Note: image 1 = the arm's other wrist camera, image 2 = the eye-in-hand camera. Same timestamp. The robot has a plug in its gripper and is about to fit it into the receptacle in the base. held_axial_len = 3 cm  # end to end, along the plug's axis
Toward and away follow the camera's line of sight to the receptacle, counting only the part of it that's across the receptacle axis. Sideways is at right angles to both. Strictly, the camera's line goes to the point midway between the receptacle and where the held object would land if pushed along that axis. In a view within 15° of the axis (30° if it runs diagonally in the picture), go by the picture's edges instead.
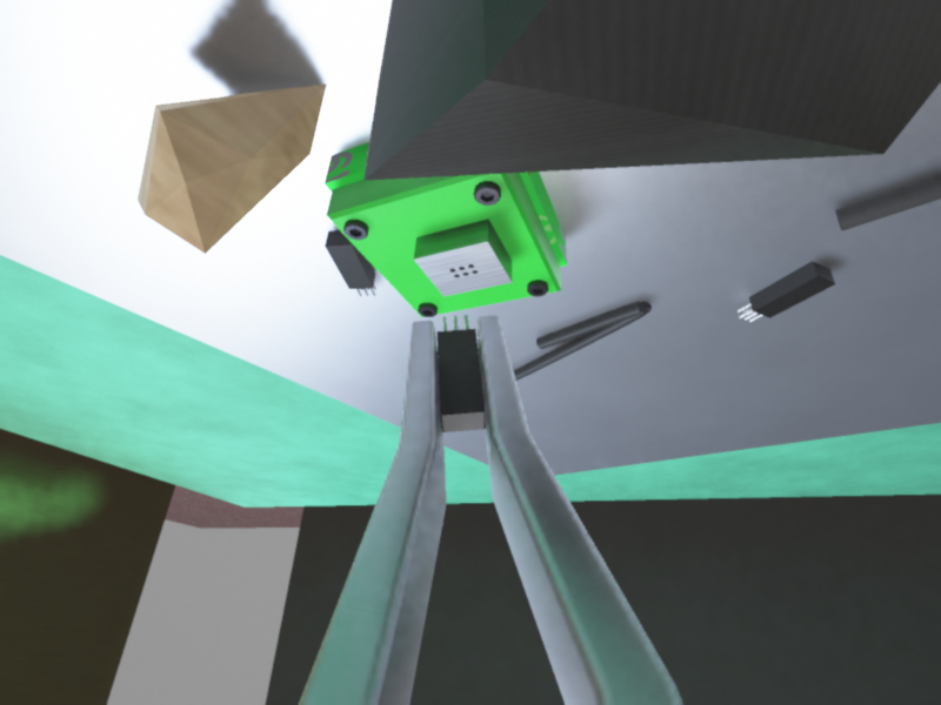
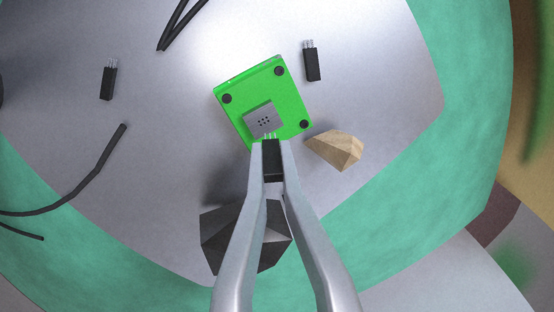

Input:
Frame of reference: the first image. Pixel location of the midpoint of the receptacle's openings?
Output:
(464, 271)
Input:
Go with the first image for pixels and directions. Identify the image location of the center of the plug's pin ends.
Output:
(455, 321)
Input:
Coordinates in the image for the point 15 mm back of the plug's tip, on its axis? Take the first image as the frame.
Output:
(459, 367)
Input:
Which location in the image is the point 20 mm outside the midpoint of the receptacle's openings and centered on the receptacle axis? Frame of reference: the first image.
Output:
(459, 339)
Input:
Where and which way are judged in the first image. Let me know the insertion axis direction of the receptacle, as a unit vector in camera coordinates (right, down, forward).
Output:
[0.05, -0.88, 0.47]
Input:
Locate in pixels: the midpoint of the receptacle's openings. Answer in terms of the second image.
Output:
(263, 121)
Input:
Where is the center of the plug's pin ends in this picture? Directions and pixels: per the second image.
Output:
(270, 135)
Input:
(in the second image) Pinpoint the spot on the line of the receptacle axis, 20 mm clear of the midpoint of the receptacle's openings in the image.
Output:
(268, 133)
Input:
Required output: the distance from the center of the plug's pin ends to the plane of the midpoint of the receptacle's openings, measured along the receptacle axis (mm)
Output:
17 mm
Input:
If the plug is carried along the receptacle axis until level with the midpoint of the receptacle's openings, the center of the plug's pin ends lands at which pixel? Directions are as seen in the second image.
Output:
(265, 125)
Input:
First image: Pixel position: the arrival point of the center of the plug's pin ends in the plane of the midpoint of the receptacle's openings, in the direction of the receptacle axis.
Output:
(459, 265)
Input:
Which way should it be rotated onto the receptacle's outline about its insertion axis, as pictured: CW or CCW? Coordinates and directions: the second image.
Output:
CCW
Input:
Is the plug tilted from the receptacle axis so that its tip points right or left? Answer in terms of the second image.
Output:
Right
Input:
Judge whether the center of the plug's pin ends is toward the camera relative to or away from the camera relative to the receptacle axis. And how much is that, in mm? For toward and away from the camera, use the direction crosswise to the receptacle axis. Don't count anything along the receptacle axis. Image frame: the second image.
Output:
Away, 3 mm
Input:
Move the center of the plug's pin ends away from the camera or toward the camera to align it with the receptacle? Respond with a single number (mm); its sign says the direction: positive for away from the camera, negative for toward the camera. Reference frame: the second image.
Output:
-3
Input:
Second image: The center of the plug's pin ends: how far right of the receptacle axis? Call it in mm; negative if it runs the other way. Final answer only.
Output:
0
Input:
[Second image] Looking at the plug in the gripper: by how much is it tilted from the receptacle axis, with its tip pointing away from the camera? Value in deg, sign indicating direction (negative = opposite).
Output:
-14
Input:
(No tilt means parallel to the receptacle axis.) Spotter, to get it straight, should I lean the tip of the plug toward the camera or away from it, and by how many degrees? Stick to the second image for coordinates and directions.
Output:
Away from the camera, 14°
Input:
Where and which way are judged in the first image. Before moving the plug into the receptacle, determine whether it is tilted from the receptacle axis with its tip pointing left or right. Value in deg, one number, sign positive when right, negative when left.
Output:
-6
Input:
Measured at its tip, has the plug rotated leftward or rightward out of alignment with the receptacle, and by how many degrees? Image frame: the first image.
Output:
Leftward, 6°
